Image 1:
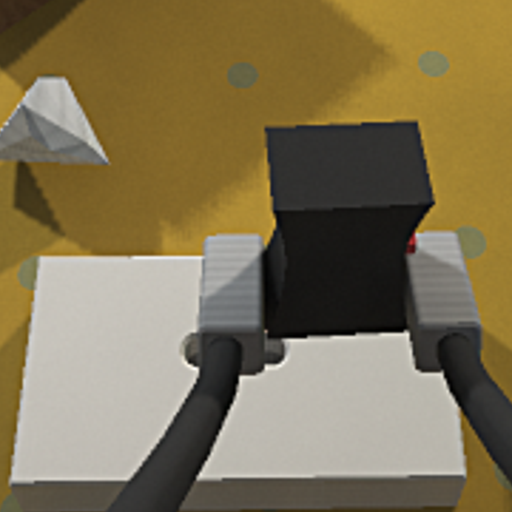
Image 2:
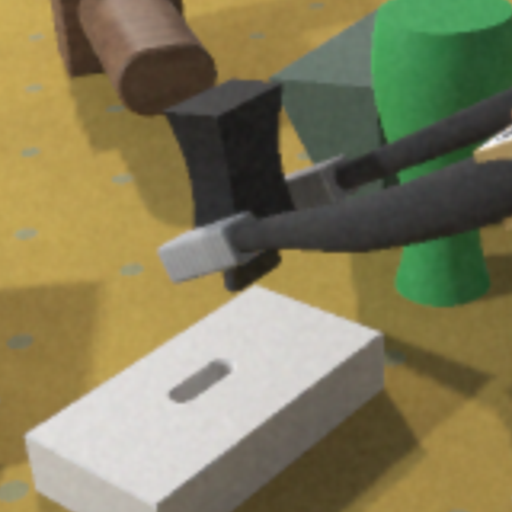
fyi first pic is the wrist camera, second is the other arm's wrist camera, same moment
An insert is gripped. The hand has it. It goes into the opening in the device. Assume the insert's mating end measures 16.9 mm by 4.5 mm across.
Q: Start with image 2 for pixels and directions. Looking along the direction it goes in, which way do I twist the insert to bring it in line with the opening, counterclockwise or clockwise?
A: Twist it 4° clockwise.

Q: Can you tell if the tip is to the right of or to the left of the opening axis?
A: Right

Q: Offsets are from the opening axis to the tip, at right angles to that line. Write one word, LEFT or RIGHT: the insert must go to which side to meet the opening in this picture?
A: LEFT

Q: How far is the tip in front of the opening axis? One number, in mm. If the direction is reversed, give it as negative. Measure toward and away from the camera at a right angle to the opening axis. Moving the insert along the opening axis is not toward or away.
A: -8.6

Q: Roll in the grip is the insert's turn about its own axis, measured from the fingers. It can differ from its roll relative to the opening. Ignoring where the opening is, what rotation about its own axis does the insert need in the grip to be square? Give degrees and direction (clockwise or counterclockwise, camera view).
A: 4° clockwise

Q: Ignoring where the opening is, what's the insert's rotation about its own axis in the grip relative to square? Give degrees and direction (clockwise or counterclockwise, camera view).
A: 4° counterclockwise

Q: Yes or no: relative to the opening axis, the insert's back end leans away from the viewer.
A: Yes

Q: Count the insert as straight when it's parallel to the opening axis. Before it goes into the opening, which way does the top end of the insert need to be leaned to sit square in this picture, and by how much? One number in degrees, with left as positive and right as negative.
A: -4°

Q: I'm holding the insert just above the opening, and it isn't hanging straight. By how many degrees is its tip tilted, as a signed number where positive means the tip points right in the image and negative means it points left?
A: 4°
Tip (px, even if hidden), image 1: (330, 319)
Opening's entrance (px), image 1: (235, 350)
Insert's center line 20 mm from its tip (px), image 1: (338, 246)
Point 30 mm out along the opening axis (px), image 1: (231, 271)
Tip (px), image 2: (253, 276)
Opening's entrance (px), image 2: (202, 379)
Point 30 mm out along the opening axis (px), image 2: (188, 257)
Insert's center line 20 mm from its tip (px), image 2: (239, 188)
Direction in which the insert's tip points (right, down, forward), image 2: [0.14, 0.89, 0.44]
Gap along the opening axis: 19.3 mm
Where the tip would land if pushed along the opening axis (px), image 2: (260, 351)
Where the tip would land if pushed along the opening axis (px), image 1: (325, 367)

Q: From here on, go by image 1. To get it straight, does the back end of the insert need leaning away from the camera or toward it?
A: Toward the camera

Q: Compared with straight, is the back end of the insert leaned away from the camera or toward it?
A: Away from the camera

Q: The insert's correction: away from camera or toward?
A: Away from the camera.
